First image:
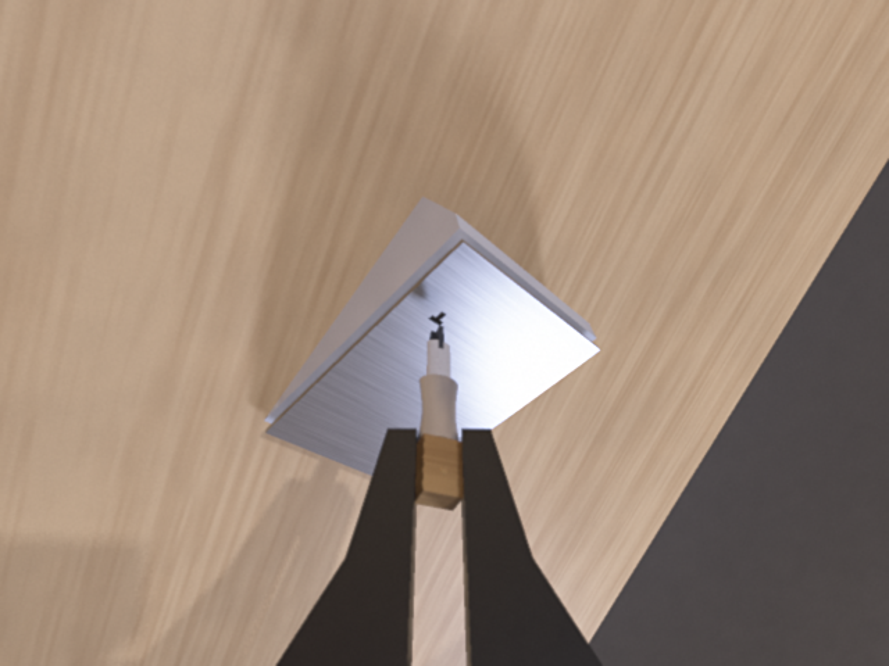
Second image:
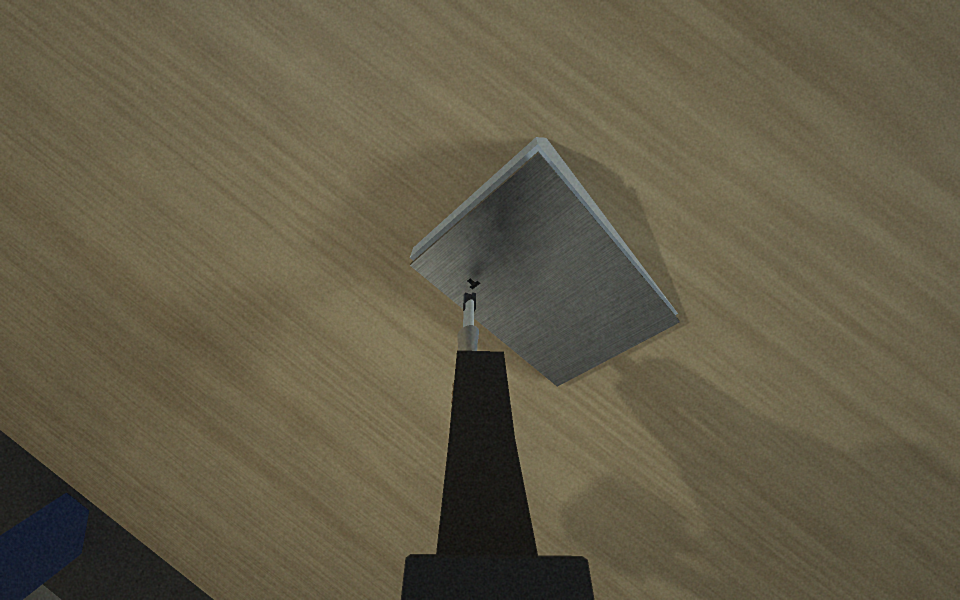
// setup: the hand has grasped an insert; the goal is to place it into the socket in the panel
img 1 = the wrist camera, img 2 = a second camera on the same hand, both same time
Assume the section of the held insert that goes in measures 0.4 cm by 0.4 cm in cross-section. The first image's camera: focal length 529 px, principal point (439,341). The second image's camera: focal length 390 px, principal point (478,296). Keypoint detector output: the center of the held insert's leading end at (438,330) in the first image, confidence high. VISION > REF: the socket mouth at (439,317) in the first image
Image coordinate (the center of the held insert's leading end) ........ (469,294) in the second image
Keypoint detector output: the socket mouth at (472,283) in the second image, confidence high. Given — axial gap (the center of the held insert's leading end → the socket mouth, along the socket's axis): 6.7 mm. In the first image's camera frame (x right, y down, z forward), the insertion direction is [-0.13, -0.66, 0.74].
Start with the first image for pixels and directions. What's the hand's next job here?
Tilt the insert's back end 8° right, pivoting on its tip. Turn it 23° clockwise, as seen from its back end. Move the insert 0.0008 m right and 0.0010 m away from the camera. Then guide it straight in.
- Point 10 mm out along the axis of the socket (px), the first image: (443,340)
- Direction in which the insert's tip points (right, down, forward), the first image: [0.00, -0.70, 0.71]
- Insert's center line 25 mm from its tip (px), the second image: (467,346)
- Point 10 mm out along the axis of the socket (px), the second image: (471,298)
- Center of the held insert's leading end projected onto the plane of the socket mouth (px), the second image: (470,284)
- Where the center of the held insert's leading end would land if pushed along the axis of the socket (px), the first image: (435,315)
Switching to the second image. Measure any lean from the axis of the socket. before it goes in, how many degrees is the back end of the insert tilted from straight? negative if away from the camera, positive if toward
-7°
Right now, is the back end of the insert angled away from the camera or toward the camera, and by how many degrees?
Away from the camera, 7 degrees
